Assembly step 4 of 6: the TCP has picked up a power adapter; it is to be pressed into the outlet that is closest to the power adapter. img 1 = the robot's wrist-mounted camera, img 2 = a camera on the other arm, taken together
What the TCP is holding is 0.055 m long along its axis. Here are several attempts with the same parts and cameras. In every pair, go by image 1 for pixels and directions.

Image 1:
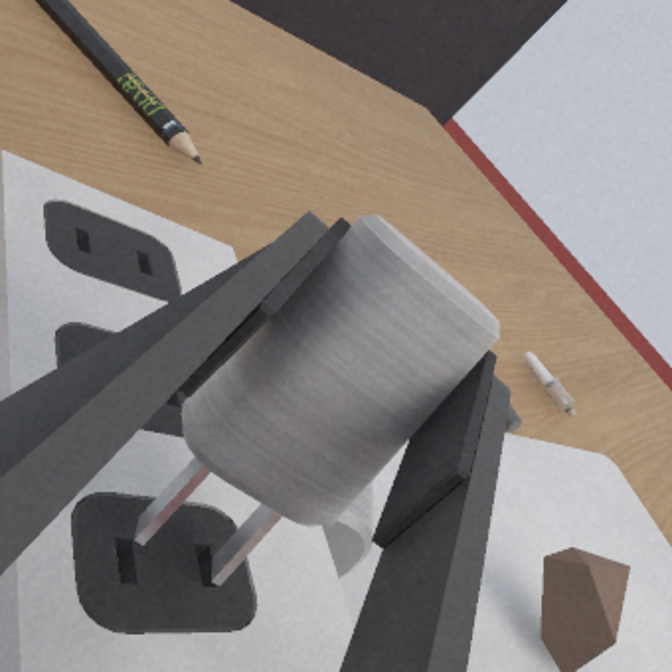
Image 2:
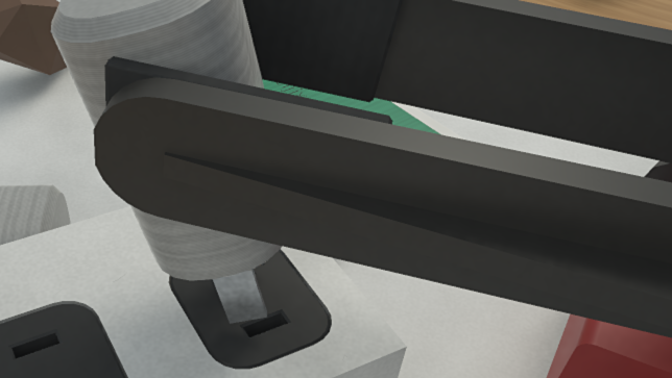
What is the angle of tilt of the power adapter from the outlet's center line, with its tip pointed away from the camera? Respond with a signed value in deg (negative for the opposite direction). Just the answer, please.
-14
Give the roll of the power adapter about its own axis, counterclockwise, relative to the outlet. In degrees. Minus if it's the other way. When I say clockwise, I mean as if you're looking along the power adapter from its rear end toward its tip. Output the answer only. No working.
-26
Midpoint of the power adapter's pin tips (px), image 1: [178, 553]
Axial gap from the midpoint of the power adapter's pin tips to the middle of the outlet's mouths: 2 mm

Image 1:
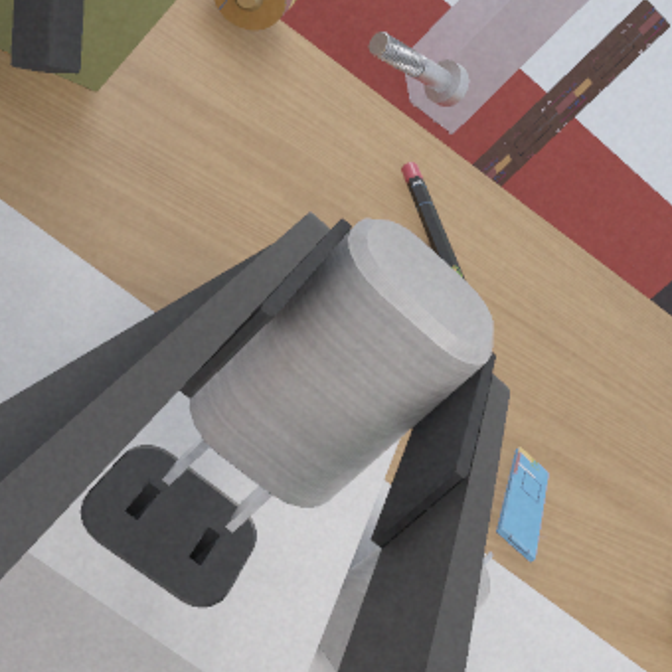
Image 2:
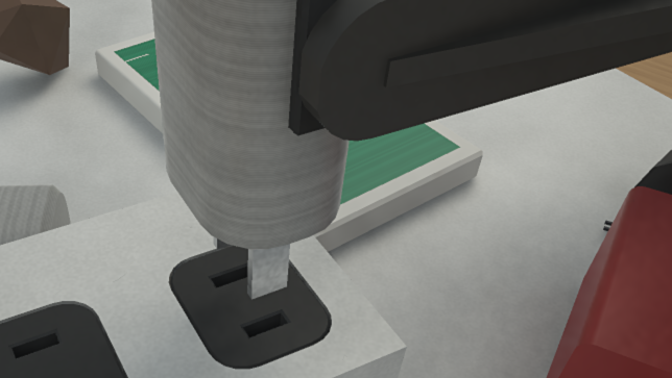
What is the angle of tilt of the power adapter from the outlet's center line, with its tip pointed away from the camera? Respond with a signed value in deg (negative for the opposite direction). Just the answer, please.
0
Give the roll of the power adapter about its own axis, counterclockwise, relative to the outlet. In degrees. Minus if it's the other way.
0
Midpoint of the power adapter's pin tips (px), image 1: [205, 495]
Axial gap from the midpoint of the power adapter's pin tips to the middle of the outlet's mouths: 8 mm

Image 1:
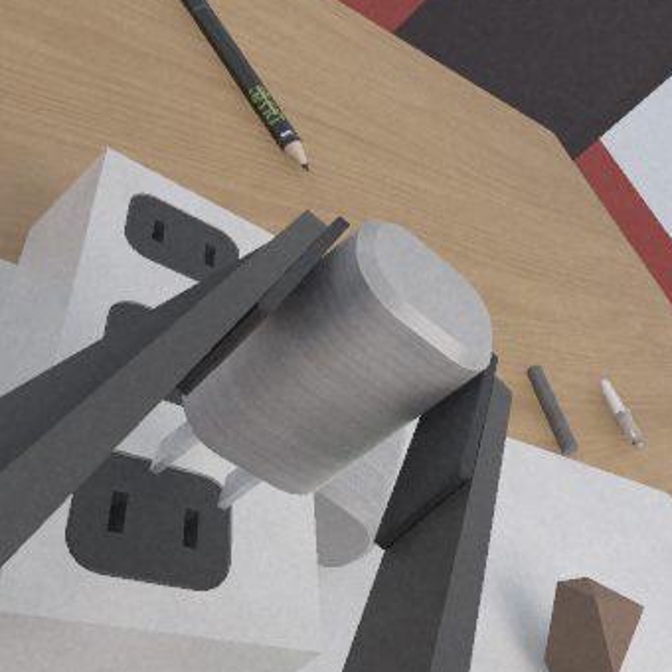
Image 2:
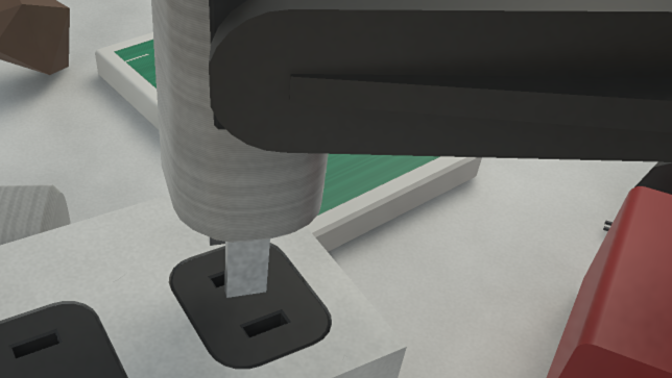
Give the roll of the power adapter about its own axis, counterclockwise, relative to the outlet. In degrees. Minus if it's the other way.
-13
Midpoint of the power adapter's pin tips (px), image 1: [191, 476]
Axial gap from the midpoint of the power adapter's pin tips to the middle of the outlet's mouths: 9 mm

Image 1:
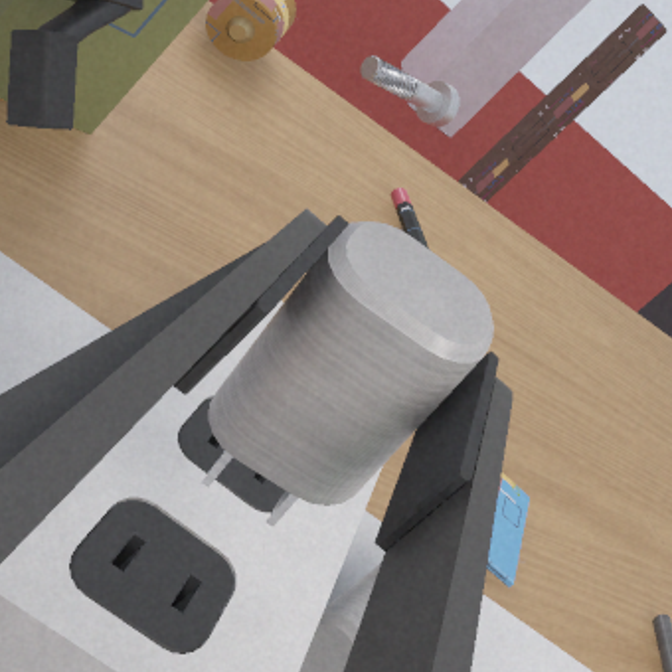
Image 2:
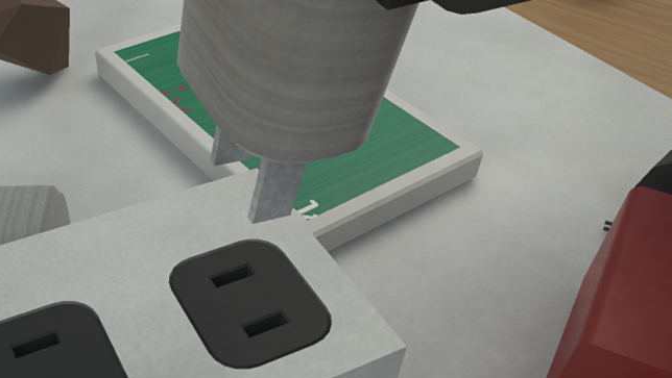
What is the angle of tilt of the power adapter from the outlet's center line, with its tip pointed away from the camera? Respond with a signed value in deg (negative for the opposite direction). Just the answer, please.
8
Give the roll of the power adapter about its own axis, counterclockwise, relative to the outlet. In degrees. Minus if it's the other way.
0
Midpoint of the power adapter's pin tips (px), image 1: [245, 492]
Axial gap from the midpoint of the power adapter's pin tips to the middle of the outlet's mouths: 24 mm
